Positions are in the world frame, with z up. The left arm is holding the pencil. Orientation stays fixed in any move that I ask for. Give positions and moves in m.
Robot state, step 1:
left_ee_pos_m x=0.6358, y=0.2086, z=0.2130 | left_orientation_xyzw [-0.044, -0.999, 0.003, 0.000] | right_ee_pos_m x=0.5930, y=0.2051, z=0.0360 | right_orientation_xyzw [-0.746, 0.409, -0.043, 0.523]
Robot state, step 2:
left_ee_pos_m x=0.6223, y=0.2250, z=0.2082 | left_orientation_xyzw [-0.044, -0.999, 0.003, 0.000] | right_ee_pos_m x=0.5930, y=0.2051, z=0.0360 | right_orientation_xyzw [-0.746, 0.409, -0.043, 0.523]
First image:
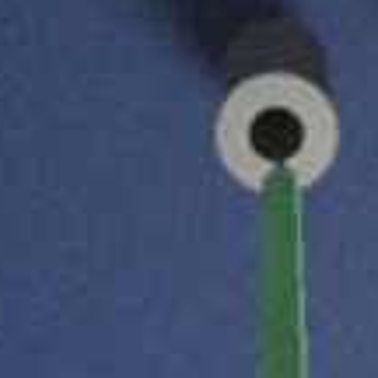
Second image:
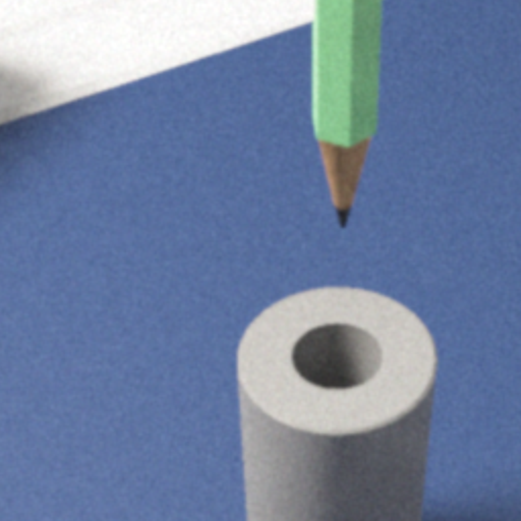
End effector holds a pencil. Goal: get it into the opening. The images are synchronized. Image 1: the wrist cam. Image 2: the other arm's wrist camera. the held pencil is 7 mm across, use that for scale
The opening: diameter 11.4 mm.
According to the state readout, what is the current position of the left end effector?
x=0.6223, y=0.2250, z=0.2082
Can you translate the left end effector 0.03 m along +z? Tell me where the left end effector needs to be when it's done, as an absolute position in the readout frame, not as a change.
x=0.6223, y=0.2250, z=0.2382
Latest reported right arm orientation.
[-0.746, 0.409, -0.043, 0.523]
